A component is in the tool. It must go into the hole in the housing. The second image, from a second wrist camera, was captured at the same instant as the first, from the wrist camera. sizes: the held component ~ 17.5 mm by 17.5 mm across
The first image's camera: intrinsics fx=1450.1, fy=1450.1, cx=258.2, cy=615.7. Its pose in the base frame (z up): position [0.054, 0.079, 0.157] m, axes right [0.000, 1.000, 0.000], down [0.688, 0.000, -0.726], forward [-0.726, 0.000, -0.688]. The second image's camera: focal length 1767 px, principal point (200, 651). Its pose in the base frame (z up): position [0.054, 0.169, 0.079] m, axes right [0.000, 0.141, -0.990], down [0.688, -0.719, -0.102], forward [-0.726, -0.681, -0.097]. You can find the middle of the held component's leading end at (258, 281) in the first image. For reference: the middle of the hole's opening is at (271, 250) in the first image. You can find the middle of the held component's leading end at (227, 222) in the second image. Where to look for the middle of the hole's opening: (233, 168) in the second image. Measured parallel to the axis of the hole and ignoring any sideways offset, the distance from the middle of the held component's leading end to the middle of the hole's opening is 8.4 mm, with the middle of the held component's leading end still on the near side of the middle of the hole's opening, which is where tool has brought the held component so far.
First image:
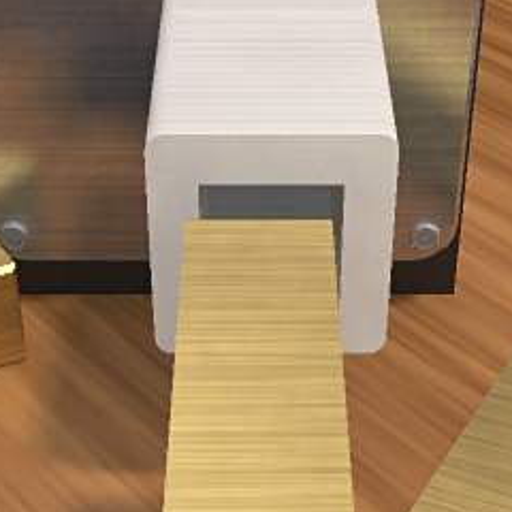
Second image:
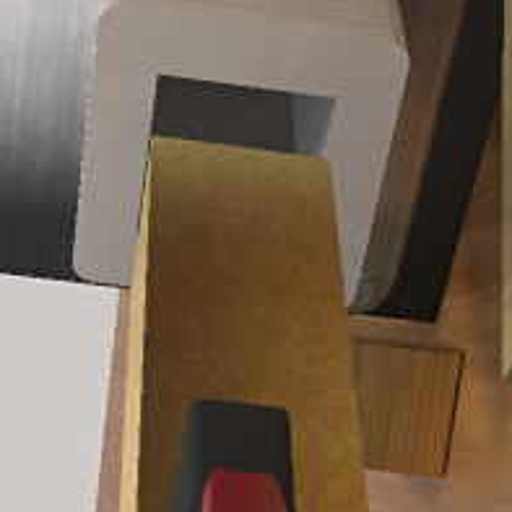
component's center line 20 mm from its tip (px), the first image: (258, 372)
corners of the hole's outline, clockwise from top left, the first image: (198, 184), (344, 184), (339, 311), (202, 311)
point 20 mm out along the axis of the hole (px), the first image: (272, 335)
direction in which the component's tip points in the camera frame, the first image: [0.00, -0.69, 0.73]
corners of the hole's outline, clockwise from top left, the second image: (157, 73), (336, 98), (304, 255), (136, 234)
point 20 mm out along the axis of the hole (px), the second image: (236, 271)
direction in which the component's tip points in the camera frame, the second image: [0.00, -0.69, 0.73]
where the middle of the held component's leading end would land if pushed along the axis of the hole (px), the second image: (226, 181)
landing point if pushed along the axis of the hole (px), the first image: (258, 246)
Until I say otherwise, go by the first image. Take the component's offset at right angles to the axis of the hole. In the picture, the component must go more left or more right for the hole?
More right
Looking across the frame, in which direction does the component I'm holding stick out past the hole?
To the left.
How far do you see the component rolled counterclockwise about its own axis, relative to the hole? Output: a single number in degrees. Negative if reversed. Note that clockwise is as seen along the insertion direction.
0
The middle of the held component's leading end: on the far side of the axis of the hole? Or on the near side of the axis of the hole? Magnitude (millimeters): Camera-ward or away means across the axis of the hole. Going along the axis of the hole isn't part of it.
0.5 mm to the near side
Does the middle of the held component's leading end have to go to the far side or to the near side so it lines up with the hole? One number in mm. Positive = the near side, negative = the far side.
-0.5
